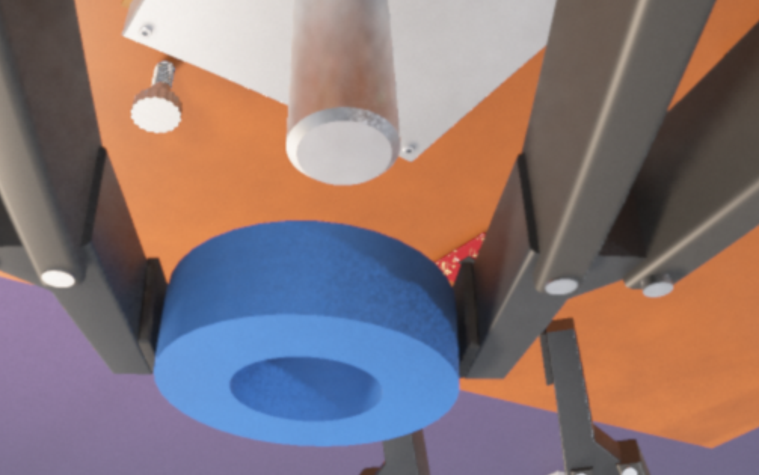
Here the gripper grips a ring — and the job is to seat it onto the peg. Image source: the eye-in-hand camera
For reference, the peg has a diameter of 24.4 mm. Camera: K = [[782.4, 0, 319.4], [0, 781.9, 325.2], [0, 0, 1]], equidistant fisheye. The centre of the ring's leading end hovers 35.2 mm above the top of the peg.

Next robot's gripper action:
Swing the ring's back end 2° right, pivoting on its leading end. Shift the ring 6.6 mm right and 4.0 mm to the near side. Then slide it straight on.

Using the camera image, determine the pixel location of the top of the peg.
(343, 154)

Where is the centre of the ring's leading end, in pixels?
(310, 306)

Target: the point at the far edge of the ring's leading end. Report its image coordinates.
(313, 370)

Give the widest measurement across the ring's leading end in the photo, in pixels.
288 px

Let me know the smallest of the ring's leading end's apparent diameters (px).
150 px

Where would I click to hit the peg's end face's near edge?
(344, 121)

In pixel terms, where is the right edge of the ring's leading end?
(453, 311)

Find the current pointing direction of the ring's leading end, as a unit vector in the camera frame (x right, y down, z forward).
[0.04, -0.87, 0.49]

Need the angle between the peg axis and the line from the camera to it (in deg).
48°

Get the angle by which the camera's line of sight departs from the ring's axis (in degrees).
59°

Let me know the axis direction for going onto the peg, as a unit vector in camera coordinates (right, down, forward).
[0.01, -0.87, 0.49]

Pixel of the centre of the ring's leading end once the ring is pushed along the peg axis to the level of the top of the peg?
(312, 166)

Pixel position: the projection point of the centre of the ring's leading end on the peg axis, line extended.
(345, 295)

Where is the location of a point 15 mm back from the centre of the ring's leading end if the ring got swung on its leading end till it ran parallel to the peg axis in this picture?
(309, 377)
